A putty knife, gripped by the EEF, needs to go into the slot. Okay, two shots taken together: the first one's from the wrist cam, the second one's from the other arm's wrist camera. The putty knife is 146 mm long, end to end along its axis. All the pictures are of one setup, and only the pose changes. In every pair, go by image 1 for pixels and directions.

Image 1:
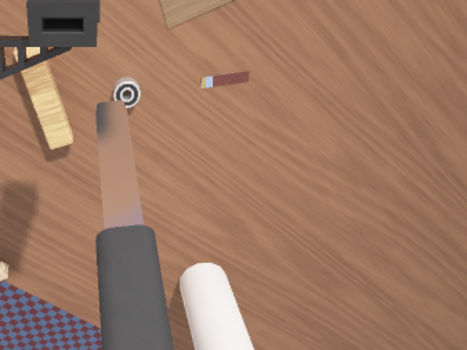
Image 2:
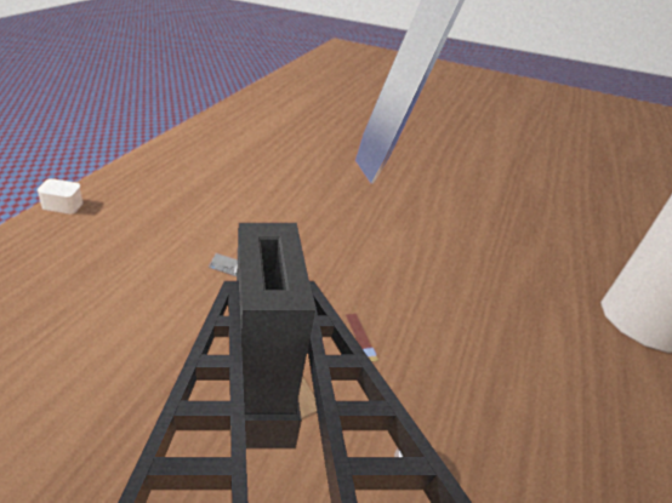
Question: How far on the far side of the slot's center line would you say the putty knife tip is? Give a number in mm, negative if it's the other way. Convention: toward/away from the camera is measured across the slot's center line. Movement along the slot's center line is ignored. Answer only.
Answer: 23.9

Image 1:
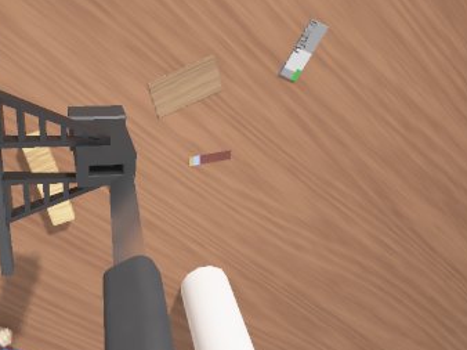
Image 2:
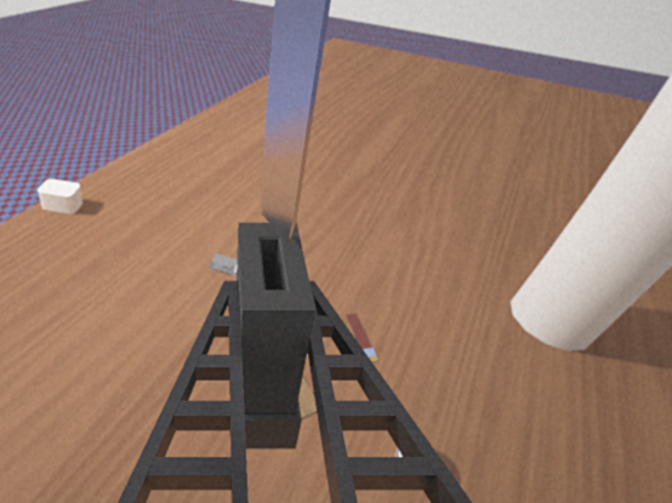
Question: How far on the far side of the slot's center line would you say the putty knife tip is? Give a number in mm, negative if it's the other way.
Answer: 2.5

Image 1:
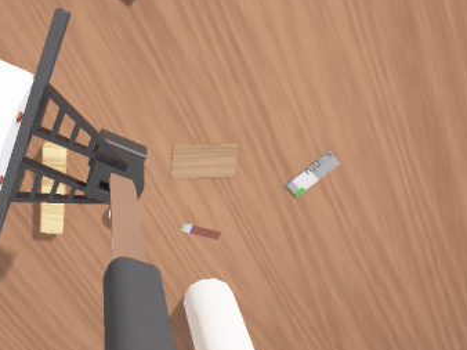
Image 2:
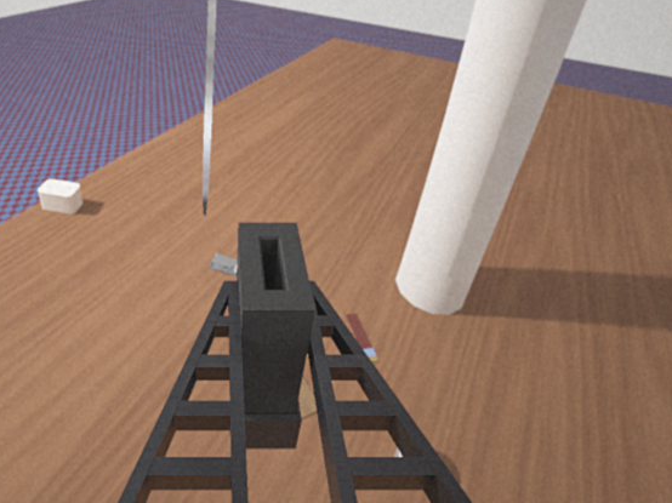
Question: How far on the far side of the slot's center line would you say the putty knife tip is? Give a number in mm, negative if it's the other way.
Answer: -15.6

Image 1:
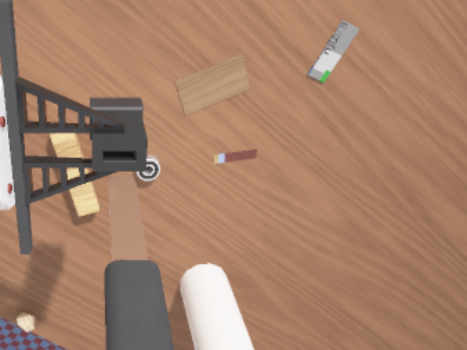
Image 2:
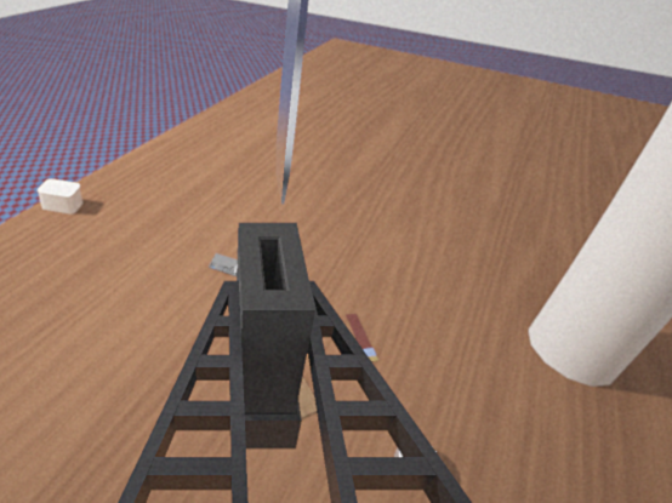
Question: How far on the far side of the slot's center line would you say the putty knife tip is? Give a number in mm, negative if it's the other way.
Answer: 0.0

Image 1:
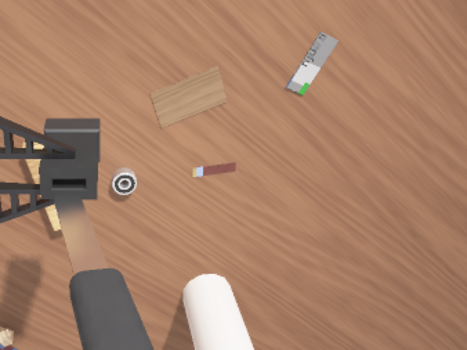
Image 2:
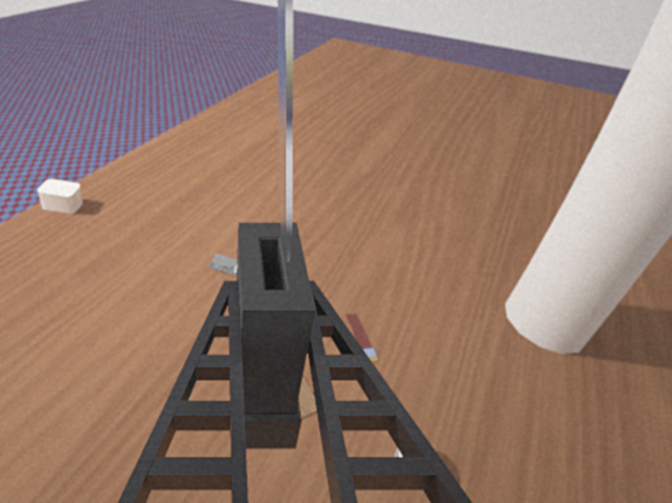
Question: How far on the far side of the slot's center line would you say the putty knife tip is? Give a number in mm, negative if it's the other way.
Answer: 2.5
